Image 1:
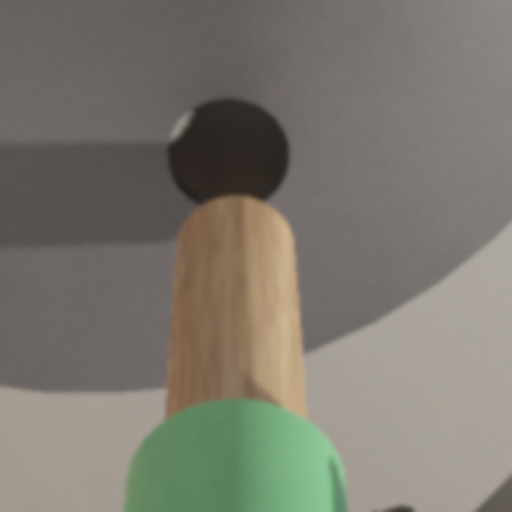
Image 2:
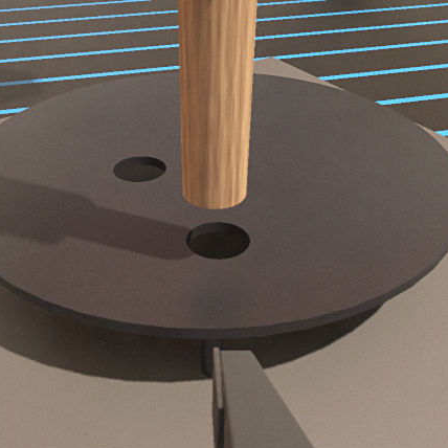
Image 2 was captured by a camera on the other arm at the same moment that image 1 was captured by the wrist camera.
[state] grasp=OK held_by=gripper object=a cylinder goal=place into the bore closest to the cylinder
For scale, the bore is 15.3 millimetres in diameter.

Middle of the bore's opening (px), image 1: [228, 156]
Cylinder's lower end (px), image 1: [235, 249]
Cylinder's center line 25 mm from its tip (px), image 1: [235, 360]
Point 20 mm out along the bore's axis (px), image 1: [227, 227]
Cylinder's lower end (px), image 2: [214, 191]
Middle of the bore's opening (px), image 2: [217, 239]
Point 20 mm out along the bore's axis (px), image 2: [219, 164]
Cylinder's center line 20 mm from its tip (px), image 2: [215, 100]
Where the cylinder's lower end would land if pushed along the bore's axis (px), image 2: [213, 251]
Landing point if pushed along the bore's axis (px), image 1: [235, 192]

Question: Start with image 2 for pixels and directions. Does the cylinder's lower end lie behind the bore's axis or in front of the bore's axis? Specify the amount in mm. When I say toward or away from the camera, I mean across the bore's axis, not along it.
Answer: 5 mm in front

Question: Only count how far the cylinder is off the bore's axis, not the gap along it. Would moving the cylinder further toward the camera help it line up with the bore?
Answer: No

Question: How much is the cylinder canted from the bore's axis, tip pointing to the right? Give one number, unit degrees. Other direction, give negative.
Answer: 0.0

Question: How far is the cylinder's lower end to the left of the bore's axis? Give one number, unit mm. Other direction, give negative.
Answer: 1

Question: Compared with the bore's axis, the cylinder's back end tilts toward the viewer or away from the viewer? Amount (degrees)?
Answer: 0.0°

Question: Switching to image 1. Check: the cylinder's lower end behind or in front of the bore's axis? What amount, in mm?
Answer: 5 mm behind
